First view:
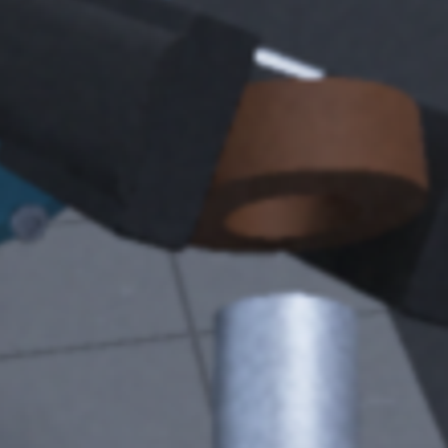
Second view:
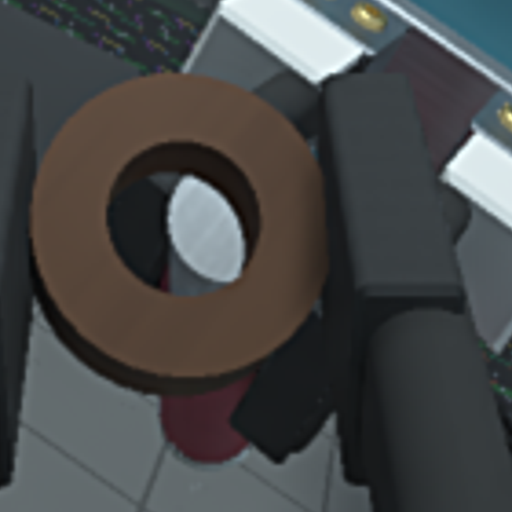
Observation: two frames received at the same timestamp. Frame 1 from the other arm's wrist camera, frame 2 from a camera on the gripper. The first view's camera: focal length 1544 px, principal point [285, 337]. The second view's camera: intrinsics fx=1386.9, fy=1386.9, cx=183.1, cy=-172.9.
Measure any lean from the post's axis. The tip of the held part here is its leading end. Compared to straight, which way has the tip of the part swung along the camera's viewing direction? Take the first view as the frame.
Away from the camera
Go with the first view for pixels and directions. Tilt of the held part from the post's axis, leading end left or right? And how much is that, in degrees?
Right, 6°
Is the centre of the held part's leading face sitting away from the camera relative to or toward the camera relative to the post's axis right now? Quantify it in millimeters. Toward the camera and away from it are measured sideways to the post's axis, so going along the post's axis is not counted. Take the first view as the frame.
Away, 7.2 mm
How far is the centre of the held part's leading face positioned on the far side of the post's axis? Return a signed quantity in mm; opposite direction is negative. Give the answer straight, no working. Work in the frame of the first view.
+7.2
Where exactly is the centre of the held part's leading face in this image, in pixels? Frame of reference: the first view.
[293, 217]
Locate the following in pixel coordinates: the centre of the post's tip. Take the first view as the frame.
[285, 319]
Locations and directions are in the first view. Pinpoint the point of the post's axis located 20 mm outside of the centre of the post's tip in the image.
[285, 69]
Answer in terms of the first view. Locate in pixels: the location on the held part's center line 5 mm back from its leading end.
[287, 156]
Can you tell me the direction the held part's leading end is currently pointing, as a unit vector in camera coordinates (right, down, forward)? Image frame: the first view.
[0.10, 0.97, -0.21]
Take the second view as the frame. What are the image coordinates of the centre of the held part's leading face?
[170, 245]
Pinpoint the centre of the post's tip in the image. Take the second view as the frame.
[231, 218]
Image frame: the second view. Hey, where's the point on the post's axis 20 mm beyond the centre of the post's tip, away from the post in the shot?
[240, 136]
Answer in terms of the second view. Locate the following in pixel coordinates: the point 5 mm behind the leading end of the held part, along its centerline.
[179, 225]
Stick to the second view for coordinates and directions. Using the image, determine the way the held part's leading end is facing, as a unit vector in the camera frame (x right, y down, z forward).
[-0.14, 0.53, 0.83]
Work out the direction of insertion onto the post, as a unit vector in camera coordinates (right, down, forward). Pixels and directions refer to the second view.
[0.00, 0.53, 0.85]
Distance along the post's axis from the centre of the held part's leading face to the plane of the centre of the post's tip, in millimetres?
10.9 mm
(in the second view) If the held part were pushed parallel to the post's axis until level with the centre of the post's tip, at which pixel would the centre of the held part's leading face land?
[171, 282]
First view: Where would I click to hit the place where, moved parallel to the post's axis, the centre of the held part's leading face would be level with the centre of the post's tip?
[294, 349]
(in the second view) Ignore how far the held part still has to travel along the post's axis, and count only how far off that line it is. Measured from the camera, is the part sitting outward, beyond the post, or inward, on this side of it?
Inward
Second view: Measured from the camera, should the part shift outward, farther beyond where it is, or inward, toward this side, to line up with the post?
Outward
